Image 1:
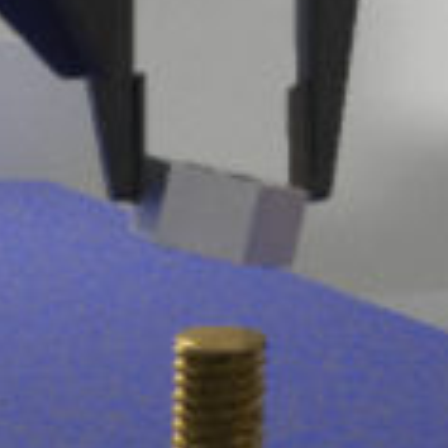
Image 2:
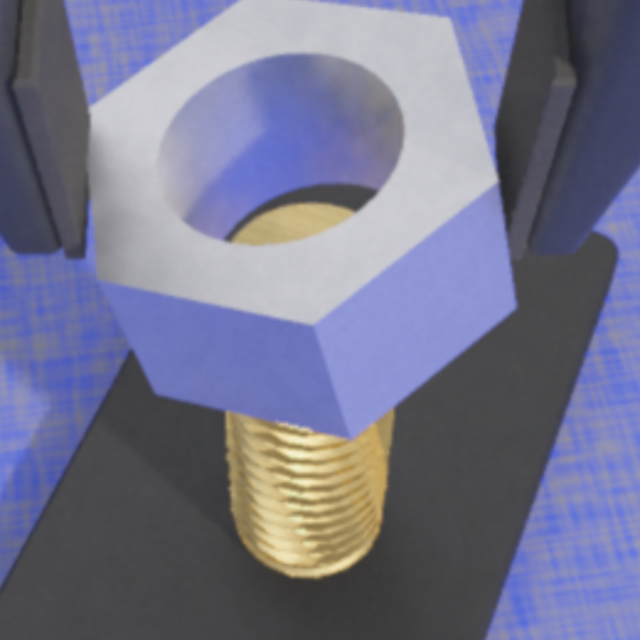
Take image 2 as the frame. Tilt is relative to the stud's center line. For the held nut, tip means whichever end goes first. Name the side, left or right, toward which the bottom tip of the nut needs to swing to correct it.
left
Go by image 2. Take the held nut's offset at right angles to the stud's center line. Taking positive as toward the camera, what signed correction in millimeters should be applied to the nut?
-15 mm
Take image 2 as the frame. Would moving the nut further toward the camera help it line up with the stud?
No
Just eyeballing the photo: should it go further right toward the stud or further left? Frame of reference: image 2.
It should go further left.
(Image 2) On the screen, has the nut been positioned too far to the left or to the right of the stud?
It has been positioned too far to the right.
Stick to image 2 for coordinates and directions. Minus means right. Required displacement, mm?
1 mm
